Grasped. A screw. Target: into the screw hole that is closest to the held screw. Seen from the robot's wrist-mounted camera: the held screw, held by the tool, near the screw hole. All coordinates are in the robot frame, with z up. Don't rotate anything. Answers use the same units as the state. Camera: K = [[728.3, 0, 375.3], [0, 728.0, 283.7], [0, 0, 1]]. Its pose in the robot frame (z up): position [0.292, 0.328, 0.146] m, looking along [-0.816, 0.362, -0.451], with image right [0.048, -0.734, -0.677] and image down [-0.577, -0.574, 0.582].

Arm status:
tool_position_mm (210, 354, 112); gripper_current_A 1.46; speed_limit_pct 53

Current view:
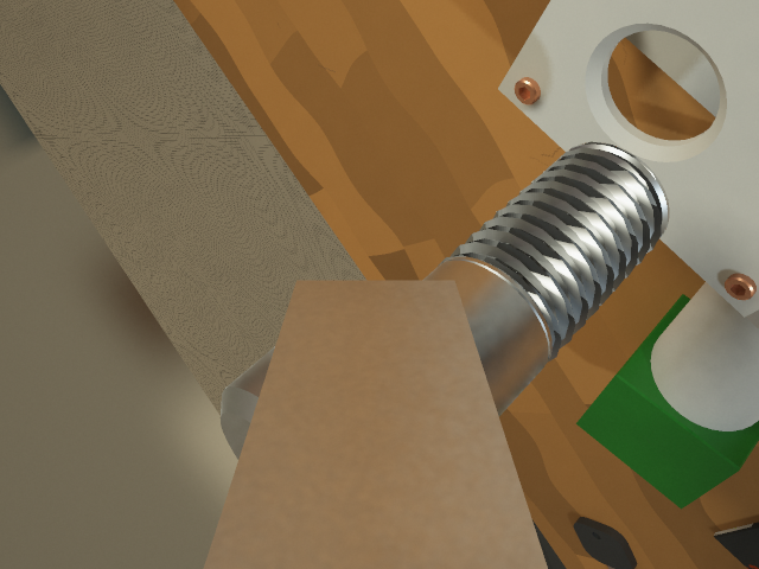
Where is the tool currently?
(210, 354, 112)

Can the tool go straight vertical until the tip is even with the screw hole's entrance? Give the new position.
(210, 354, 90)
